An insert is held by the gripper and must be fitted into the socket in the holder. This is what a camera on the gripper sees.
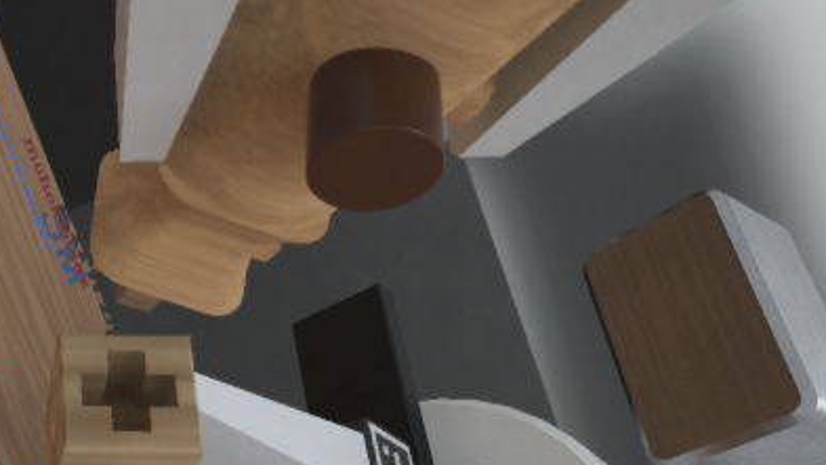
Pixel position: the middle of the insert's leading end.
(134, 269)
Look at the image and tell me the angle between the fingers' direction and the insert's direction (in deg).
20.1 deg
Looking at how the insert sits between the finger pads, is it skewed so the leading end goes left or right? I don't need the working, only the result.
Left
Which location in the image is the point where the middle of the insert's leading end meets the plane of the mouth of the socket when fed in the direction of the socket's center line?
(119, 329)
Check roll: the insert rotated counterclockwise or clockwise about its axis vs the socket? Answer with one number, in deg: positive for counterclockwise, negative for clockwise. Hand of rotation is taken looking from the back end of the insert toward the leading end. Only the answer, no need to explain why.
-8.3
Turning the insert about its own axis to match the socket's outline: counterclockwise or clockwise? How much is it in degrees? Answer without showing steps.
Counterclockwise, 8.3 deg
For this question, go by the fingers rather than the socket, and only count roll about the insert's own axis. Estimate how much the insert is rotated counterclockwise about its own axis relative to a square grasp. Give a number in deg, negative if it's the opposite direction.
-10.6
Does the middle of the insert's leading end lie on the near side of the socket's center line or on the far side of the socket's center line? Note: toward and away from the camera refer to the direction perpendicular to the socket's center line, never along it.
Far side
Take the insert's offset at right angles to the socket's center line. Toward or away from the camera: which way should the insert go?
Toward the camera
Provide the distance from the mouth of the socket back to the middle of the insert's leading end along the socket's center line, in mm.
13.6 mm
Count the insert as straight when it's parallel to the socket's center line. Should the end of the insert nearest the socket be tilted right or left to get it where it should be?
right
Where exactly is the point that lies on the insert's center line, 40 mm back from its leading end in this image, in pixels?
(337, 51)
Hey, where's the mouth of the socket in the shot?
(128, 390)
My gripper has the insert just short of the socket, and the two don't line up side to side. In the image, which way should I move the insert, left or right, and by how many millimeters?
Right, 3.3 mm
